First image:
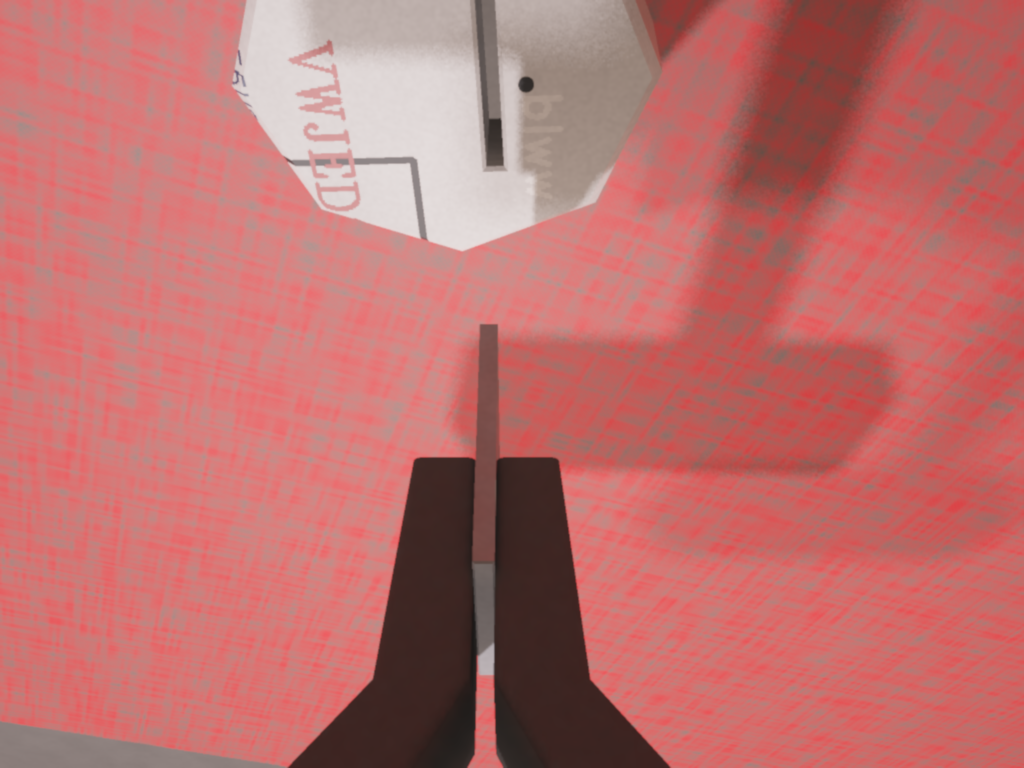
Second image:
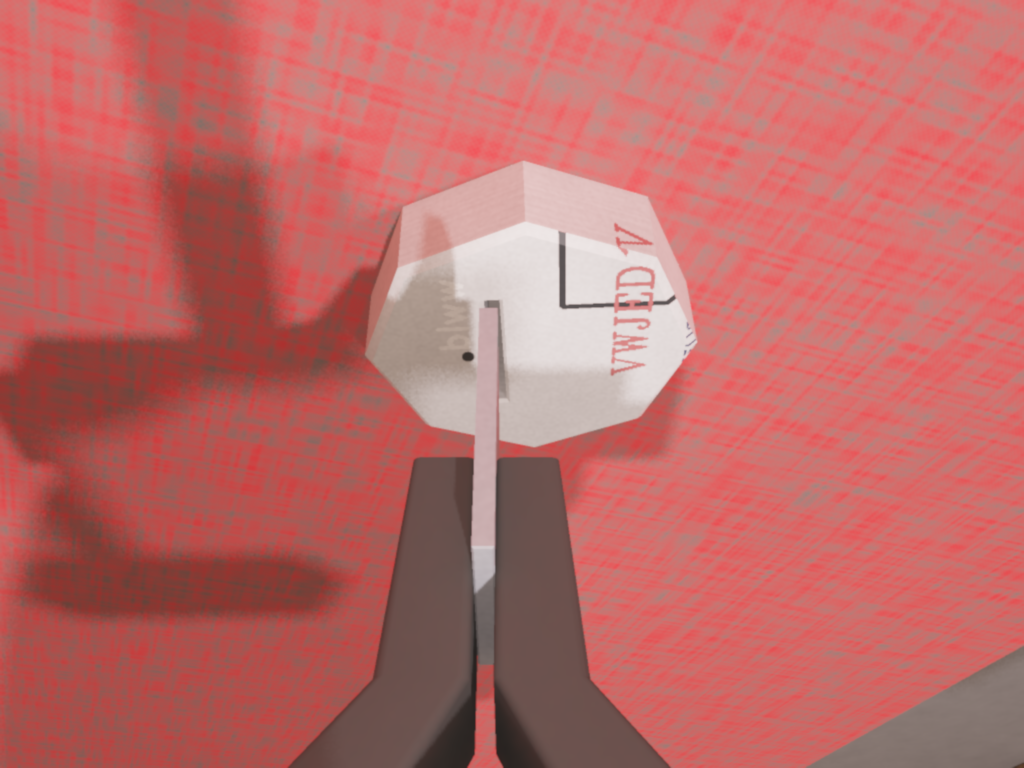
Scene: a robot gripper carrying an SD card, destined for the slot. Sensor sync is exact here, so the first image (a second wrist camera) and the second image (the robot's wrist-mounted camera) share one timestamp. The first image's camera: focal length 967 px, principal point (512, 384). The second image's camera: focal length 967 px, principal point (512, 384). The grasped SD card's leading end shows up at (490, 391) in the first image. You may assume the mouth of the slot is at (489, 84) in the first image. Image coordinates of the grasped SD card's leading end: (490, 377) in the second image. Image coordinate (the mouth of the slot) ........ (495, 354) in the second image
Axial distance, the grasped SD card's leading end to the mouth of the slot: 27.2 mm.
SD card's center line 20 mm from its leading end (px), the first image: (487, 526)
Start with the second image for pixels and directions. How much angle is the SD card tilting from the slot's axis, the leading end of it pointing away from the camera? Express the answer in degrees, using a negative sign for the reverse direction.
+2
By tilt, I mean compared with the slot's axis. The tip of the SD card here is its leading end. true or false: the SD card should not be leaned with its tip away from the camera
true
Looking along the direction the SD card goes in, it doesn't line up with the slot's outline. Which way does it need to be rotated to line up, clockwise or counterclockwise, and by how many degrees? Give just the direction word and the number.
counterclockwise 2
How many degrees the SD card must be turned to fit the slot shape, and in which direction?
2° counterclockwise
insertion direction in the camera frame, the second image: [-0.02, -0.77, 0.63]
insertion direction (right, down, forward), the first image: [0.02, -0.72, 0.70]
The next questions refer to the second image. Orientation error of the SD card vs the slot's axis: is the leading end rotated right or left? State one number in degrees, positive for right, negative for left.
+1
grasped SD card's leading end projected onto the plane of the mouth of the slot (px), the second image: (489, 229)
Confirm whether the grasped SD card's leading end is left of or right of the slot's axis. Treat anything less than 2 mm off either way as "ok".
ok
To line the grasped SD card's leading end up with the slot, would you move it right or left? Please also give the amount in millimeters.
1 mm right
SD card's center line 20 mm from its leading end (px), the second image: (487, 513)
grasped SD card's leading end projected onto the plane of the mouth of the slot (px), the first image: (496, 255)
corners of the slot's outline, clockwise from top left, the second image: (483, 302), (499, 302), (506, 400), (492, 401)
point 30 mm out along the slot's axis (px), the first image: (480, 230)
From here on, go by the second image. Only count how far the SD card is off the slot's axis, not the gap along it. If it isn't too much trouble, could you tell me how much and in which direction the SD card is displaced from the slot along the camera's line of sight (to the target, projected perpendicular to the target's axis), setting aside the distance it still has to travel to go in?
27 mm toward the camera
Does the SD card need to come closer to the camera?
No.
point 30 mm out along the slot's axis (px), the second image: (497, 512)
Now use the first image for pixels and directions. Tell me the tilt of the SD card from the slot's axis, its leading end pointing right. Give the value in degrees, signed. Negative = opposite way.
-1
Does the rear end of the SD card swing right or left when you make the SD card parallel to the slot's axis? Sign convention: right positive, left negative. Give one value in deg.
-1
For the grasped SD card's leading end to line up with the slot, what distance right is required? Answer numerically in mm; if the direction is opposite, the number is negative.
-2
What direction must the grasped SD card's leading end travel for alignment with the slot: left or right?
left
